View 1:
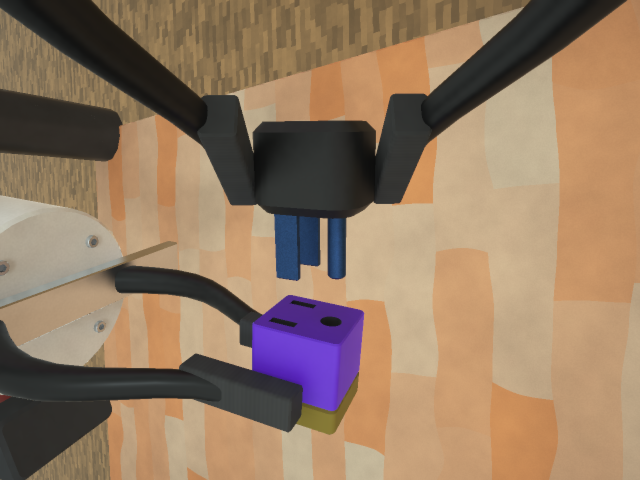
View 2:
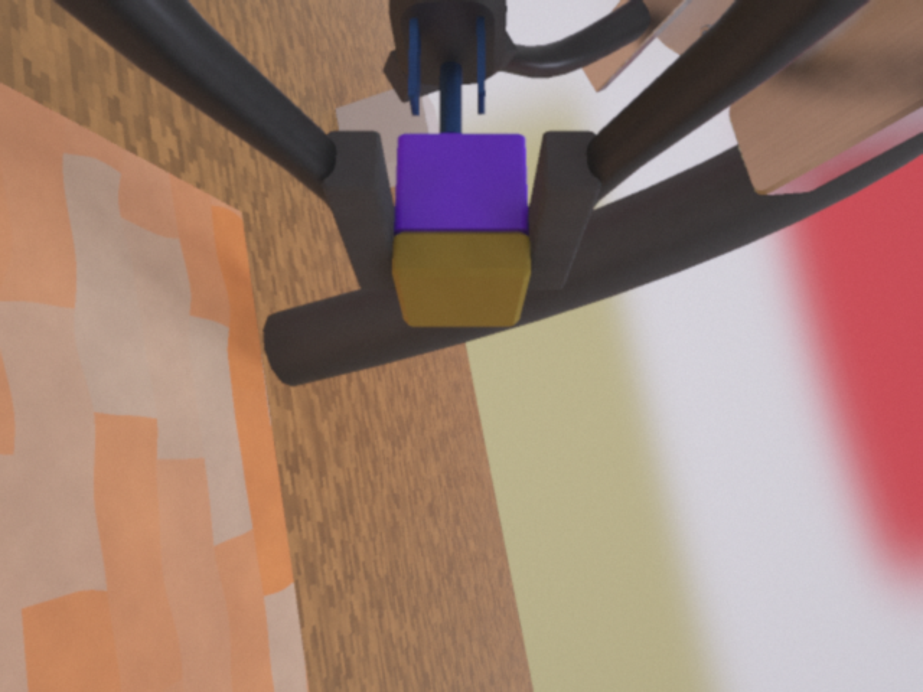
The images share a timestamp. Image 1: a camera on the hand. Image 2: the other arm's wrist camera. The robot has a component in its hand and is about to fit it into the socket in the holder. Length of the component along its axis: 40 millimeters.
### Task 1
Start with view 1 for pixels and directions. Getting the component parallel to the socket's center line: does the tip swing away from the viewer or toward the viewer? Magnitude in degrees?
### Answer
1 degree away

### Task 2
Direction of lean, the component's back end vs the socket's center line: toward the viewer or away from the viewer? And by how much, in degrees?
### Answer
1 degree away

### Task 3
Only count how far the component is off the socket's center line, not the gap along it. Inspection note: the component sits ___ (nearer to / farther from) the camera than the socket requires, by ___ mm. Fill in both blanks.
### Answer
Farther from, 2.2 mm

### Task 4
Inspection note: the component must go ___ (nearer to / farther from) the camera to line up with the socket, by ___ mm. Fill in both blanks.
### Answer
Nearer to, 2.2 mm

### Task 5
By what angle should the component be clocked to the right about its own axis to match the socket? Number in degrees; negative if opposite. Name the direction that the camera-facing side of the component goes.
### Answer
2

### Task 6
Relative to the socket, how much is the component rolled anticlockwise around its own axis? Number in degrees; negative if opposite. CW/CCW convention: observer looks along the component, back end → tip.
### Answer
-2
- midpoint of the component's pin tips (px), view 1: (316, 274)
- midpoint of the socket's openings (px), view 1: (310, 316)
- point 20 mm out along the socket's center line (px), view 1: (314, 246)
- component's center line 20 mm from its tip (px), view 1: (315, 200)
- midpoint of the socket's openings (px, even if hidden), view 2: (461, 173)
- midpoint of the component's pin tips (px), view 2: (449, 122)
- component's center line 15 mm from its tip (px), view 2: (449, 57)
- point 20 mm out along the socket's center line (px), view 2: (461, 87)
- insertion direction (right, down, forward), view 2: [0.00, 0.95, -0.32]
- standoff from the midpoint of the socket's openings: 11.5 mm
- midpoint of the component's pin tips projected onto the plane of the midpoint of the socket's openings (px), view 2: (448, 173)
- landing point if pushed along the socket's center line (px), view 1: (314, 313)
